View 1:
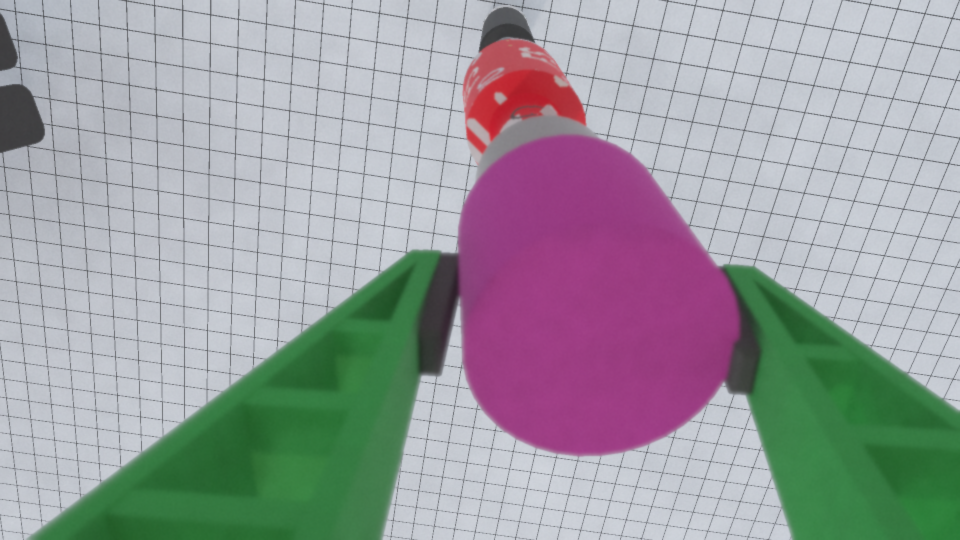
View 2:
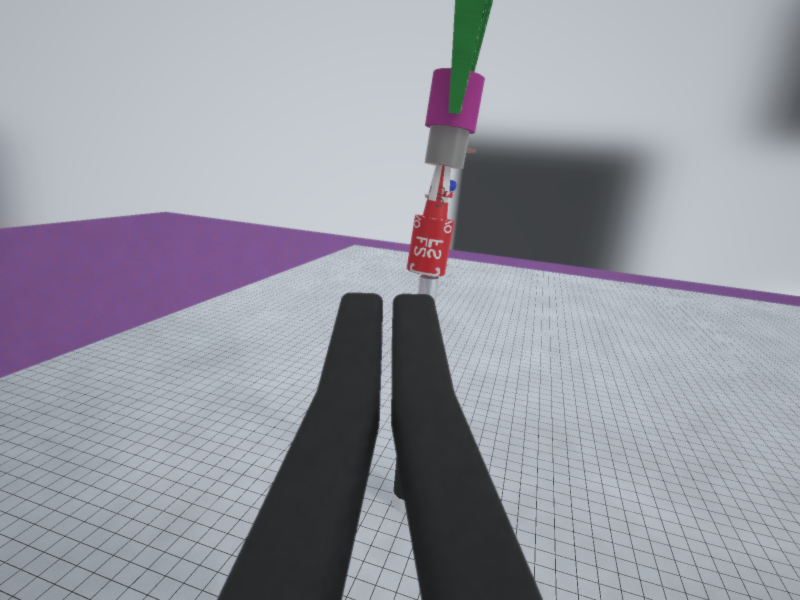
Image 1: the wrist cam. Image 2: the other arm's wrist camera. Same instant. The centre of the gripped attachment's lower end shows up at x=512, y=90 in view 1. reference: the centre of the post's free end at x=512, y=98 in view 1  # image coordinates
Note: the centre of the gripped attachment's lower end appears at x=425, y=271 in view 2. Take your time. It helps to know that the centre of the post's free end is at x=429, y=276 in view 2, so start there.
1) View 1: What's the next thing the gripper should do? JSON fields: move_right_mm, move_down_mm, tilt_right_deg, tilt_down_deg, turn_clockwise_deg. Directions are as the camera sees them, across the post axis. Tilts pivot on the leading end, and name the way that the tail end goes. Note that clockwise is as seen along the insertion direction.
{"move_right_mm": 0.0, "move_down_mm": 1.8, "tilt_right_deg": -4, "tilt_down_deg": -4, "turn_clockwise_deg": 0}
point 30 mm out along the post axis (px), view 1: x=516, y=141
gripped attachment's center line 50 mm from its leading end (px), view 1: x=551, y=204
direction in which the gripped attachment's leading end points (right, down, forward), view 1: [-0.04, -0.46, 0.89]
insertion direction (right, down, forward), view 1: [0.02, -0.40, 0.92]
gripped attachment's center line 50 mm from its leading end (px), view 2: x=446, y=150
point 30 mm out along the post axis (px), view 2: x=436, y=205
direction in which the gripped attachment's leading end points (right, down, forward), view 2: [-0.15, 0.96, 0.24]
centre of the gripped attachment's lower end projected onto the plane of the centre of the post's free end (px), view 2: x=425, y=276
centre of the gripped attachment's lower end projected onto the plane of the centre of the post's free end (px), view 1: x=512, y=88

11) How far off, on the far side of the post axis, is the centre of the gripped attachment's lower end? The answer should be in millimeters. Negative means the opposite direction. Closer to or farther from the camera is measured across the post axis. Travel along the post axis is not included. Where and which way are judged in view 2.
0
